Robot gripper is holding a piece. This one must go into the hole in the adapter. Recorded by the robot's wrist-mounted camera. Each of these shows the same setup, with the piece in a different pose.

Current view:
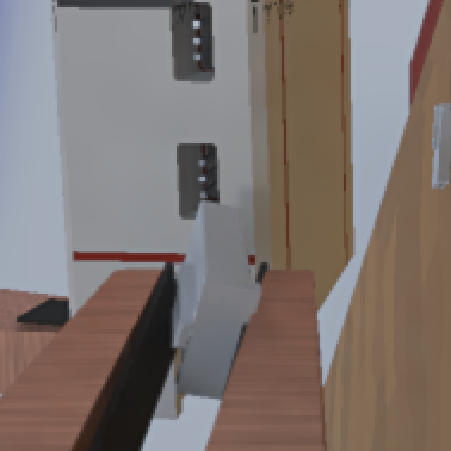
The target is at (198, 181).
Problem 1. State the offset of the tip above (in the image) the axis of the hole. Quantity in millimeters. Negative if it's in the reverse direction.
-4.6

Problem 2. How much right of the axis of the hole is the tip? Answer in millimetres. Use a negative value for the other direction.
4.4

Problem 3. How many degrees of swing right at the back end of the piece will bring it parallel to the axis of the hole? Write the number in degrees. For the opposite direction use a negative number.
-19.6

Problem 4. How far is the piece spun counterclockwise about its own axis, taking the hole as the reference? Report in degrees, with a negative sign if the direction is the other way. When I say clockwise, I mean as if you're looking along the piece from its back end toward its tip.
-16.6

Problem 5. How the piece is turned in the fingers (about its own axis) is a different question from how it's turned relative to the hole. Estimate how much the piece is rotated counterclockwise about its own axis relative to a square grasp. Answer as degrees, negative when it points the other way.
-16.5

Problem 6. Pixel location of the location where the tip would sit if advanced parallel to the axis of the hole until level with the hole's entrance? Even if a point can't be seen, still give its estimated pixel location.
(234, 219)

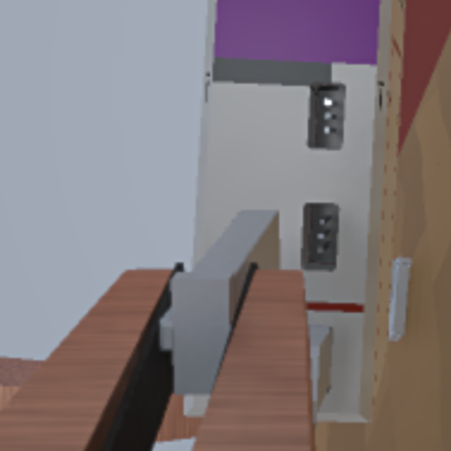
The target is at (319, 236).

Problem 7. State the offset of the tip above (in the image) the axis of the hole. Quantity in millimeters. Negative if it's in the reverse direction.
1.4

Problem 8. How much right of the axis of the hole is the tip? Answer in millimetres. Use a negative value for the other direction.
-3.6

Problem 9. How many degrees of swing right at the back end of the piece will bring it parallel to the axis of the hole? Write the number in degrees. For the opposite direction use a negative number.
0.9

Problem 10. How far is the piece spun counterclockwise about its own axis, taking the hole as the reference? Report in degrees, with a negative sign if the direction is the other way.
2.6

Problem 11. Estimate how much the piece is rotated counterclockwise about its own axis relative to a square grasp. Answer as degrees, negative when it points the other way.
-0.2

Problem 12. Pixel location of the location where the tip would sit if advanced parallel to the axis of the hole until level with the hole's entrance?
(294, 226)

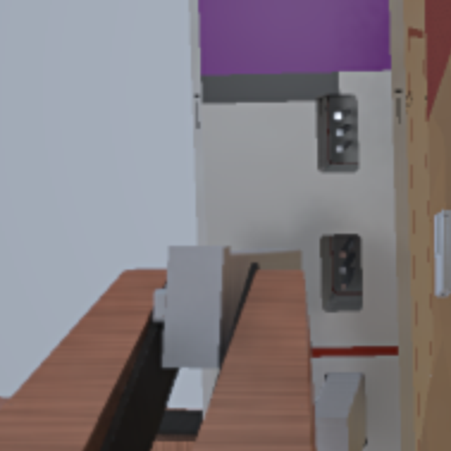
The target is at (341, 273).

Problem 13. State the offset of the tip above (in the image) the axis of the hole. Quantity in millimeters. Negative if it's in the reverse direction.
0.2

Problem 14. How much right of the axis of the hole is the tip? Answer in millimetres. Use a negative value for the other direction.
-5.6

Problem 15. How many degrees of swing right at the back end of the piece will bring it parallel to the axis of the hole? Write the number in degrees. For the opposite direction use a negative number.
5.4

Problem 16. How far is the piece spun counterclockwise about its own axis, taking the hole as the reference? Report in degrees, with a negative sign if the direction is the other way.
-1.7

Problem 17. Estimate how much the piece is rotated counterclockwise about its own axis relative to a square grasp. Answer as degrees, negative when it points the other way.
-0.6

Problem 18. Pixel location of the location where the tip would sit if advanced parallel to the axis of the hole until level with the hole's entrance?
(295, 271)

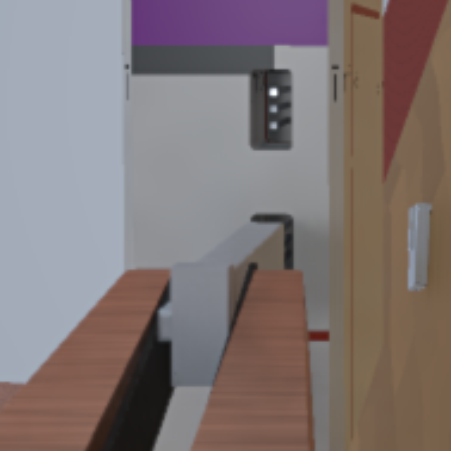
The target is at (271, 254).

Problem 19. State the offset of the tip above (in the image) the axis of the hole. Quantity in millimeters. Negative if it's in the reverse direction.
0.0

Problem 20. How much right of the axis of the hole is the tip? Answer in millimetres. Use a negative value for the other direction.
0.0

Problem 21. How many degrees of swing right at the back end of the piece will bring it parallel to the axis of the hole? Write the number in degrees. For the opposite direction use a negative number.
0.0

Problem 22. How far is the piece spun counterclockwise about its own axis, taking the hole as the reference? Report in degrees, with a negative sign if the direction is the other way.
0.0

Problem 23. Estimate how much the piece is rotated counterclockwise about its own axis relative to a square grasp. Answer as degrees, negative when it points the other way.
0.0

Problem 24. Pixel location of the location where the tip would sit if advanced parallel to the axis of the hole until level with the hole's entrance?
(271, 254)

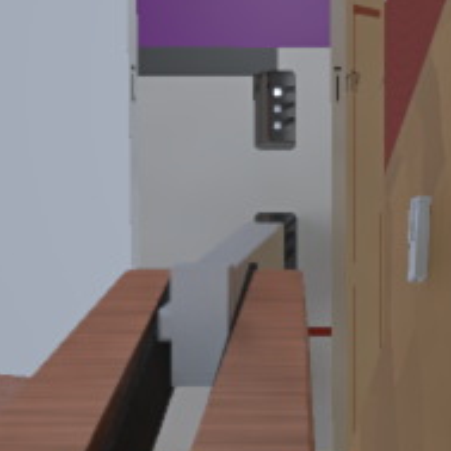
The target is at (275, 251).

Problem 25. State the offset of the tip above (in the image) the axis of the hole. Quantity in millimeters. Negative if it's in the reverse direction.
0.2

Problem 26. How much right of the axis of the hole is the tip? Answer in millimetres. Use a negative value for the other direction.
0.0

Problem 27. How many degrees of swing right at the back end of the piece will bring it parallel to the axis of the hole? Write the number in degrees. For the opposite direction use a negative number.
0.0

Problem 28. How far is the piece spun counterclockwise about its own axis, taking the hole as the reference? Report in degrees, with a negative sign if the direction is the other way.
0.0

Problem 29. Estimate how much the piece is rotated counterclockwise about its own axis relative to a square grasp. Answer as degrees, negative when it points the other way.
0.0

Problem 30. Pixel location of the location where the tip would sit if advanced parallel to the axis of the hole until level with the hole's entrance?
(275, 249)

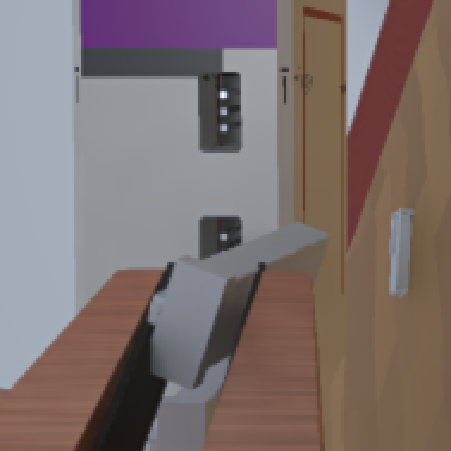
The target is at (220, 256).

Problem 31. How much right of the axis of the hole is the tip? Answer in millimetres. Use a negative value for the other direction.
10.4

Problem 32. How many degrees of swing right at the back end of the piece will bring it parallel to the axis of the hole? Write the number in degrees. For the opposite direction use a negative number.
11.6

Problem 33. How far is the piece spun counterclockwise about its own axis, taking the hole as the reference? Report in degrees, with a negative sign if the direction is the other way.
-18.5

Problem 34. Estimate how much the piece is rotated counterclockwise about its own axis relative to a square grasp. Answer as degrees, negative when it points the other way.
-18.5

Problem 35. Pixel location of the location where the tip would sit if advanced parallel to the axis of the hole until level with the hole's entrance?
(308, 256)

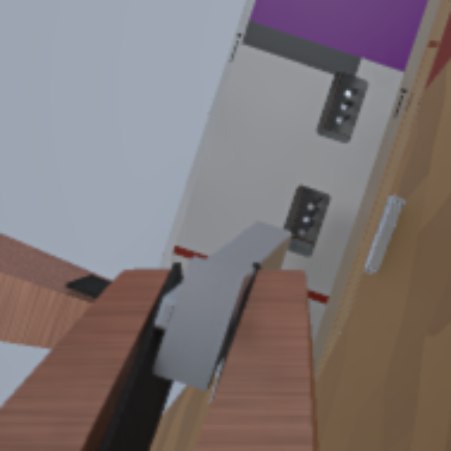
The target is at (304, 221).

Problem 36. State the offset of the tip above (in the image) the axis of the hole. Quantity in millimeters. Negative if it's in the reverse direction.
0.0

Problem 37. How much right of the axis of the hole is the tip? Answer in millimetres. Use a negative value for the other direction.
0.0

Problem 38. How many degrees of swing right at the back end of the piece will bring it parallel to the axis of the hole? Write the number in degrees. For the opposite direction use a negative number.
-0.1

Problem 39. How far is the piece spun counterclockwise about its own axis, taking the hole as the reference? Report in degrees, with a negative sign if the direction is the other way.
0.0

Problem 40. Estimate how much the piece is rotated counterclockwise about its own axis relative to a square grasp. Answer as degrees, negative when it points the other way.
-18.4

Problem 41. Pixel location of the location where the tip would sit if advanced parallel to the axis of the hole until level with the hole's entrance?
(304, 221)

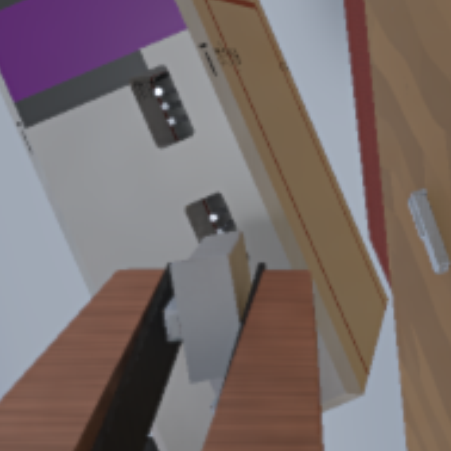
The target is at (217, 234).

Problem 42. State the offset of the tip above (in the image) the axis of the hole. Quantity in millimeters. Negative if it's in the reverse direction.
-2.6

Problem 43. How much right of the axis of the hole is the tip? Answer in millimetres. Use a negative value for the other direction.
3.6

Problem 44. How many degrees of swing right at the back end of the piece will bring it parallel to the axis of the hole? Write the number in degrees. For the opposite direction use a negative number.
-8.3

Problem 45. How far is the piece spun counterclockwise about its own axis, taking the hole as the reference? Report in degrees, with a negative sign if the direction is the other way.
-13.7

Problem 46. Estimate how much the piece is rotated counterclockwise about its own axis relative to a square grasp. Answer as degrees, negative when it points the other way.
9.8

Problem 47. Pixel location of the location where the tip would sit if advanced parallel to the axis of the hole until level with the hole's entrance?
(246, 255)
